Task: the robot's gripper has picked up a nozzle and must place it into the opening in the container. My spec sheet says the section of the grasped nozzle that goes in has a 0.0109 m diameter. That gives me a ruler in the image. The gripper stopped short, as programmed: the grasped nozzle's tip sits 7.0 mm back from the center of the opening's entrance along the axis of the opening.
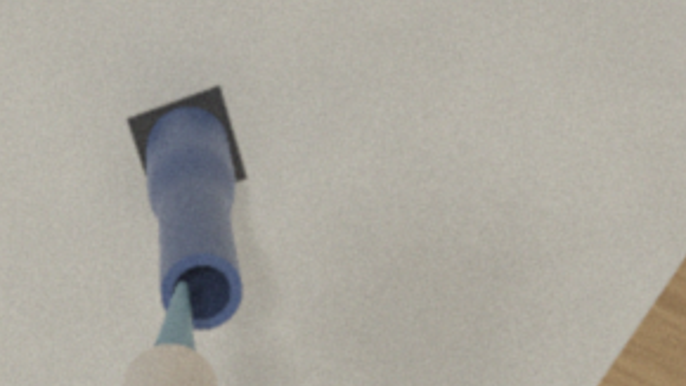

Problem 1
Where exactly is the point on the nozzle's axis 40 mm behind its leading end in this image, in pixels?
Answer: (173, 361)
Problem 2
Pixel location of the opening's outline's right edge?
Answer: (231, 289)
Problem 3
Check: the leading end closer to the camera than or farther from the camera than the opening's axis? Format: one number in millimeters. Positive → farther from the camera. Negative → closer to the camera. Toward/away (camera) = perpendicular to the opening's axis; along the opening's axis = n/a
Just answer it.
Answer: -4.7
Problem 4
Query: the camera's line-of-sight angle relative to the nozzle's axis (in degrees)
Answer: 20°
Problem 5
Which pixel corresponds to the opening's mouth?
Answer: (201, 292)
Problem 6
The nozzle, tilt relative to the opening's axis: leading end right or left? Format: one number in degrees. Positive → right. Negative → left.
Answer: 4
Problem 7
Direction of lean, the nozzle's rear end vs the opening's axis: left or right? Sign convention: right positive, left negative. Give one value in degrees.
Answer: -4
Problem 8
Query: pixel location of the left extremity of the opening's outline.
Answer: (172, 295)
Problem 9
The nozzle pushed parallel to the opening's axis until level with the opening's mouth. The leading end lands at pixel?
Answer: (181, 274)
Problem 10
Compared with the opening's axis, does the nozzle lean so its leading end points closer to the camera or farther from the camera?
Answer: farther
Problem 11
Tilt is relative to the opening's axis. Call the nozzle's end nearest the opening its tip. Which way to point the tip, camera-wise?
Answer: Toward the camera.
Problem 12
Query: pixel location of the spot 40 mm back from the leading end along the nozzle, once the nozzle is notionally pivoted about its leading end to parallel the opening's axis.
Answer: (187, 367)
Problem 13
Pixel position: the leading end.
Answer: (181, 287)
